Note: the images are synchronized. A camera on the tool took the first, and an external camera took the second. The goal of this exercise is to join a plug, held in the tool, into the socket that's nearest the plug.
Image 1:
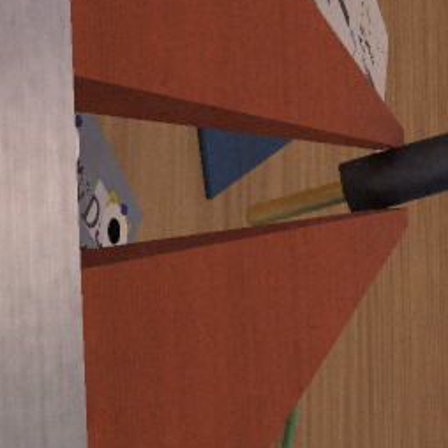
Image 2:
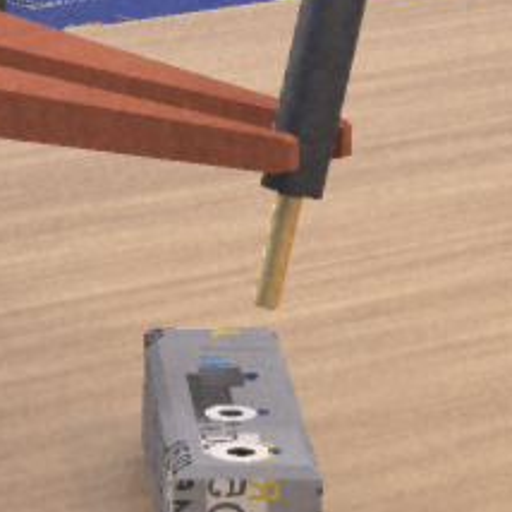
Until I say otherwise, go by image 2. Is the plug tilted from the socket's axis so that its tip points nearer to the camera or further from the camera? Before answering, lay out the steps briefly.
If it were straight, the plug would be seen about 75° from end-on
It's seen about 83° from end-on
Its back end leans 83 - 75 = 8° further from the camera, so its tip points nearer to the camera
Answer: Nearer
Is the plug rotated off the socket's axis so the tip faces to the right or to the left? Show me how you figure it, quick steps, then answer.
Tip at (264, 307)
30 mm back along its center line: (308, 113)
If it were straight, that would be at (269, 113)
The difference has a component of 38.9 px to the right
At about 6.66 px/mm, that's 38.9 / 6.66 = 5.8 mm
Its back end leans asin(5.8 / 30) = 11° that way, so its tip points to the left
Answer: Left
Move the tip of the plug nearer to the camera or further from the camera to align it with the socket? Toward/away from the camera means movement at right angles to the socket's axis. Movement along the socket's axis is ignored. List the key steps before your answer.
Image 2: tip at (264, 307), socket at (241, 452)
Image 1: tip at (248, 217), socket at (113, 231)
Let g be the gap along the axis, d the offset away from image 2's camera, and s the offset to the right in image 2
s ≈ 3.1 mm
In image 2 it looks 21.9 mm out along the axis: 0.96 g + 0.29 d = 21.9
In image 1 it looks -1.3 mm across the axis (down is positive): -0.75 d - 0.67 s = -1.3
Solving: g = 23.1 mm, d = -1.0 mm
Answer: Further
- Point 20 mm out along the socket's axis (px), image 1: (224, 226)
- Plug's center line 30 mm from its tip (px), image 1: (414, 171)
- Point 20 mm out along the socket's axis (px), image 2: (243, 326)
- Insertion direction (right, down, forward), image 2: [-0.02, 0.95, 0.32]
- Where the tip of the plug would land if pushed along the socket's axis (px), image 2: (261, 454)
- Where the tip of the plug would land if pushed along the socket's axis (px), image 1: (121, 223)
